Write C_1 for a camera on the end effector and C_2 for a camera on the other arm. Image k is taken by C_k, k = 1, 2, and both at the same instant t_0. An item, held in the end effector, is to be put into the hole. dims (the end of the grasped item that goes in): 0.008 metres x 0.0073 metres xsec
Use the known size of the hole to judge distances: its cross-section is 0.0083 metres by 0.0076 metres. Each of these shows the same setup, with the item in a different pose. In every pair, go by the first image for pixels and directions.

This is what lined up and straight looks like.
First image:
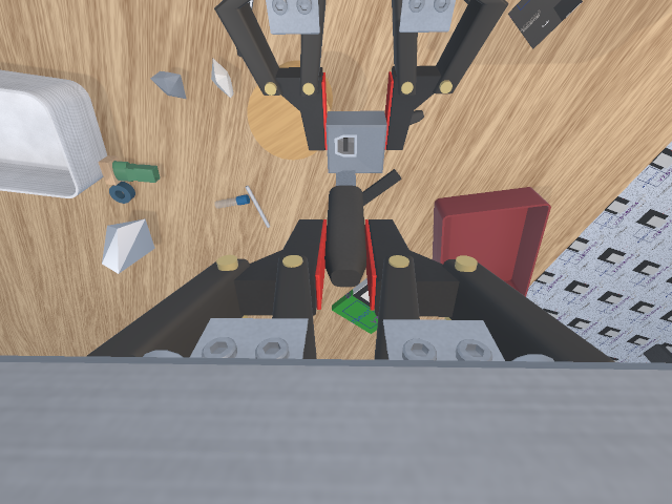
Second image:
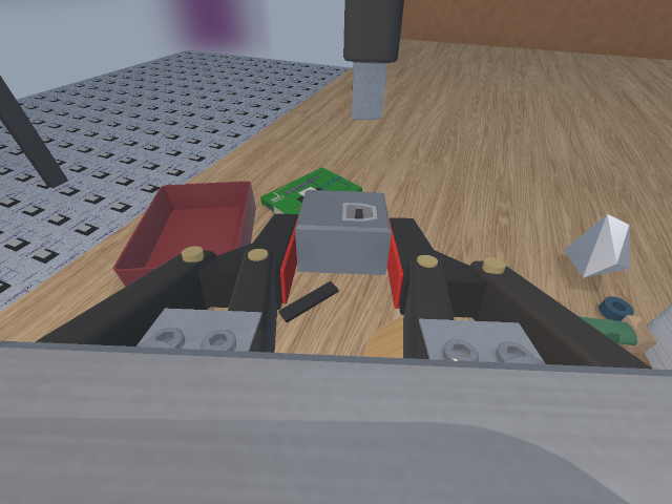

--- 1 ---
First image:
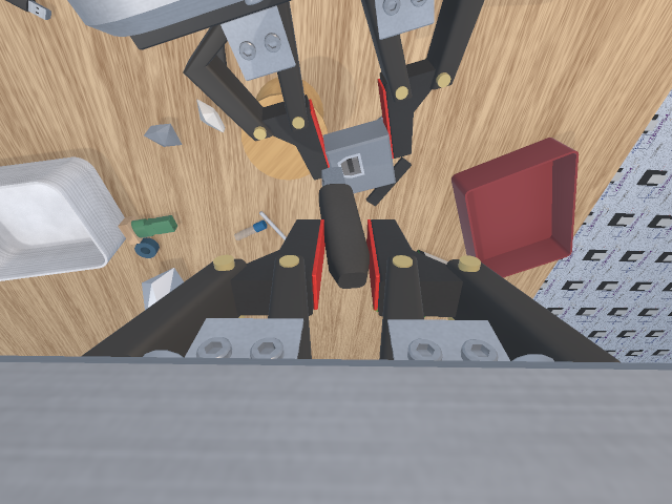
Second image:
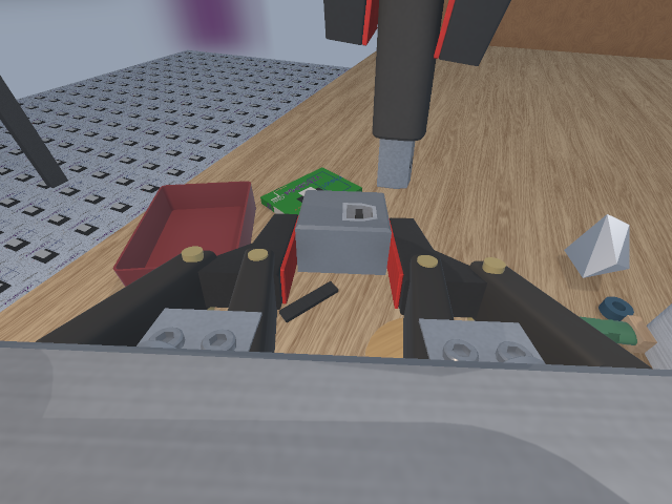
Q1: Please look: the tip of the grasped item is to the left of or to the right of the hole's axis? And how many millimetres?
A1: 8.4 mm left
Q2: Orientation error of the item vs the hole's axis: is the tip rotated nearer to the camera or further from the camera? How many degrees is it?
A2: 2.7° nearer
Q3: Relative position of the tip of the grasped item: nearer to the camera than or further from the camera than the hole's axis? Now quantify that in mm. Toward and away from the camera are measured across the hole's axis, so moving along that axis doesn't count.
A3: 5.7 mm nearer
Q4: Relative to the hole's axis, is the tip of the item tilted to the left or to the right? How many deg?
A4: 1.6° left
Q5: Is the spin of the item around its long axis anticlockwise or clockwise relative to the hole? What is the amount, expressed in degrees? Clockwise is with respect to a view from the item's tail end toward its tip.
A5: 17.6° clockwise
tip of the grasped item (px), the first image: (331, 175)
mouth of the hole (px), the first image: (350, 167)
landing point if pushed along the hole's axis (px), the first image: (328, 159)

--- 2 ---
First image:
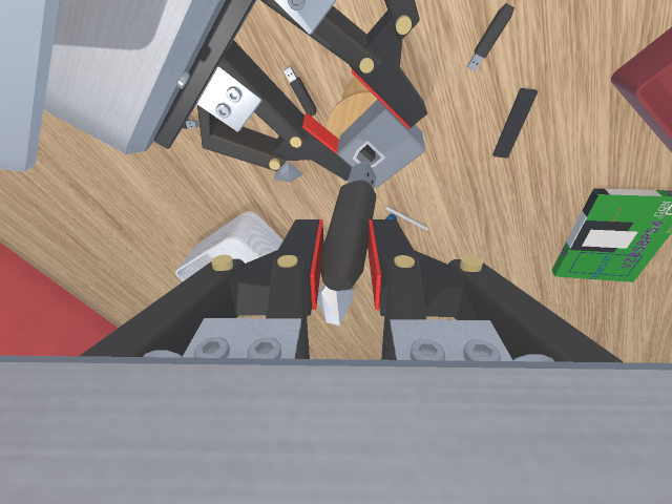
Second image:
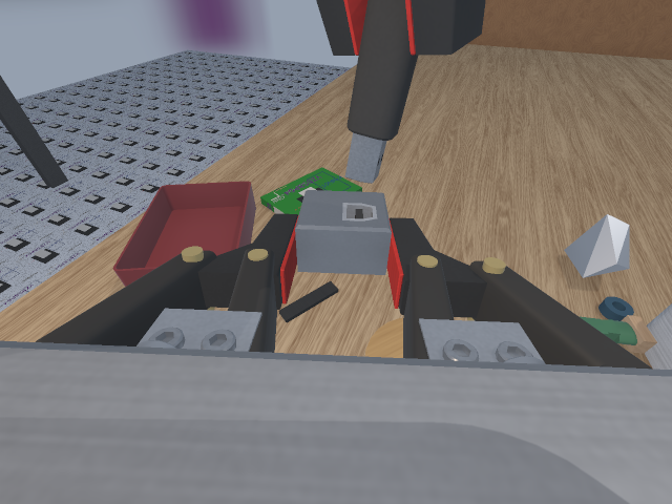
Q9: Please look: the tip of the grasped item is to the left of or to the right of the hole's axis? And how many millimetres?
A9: 1.4 mm left
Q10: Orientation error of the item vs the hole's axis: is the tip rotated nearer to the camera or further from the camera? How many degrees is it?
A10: 4.7° nearer
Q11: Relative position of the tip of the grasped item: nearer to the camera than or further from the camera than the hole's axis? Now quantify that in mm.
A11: 1.2 mm nearer
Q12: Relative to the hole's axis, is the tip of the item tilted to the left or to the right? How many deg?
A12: 6.2° right
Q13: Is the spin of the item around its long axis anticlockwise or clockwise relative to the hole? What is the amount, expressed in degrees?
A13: 19.4° clockwise
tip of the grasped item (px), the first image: (363, 171)
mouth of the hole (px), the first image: (367, 156)
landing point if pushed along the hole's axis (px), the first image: (364, 153)
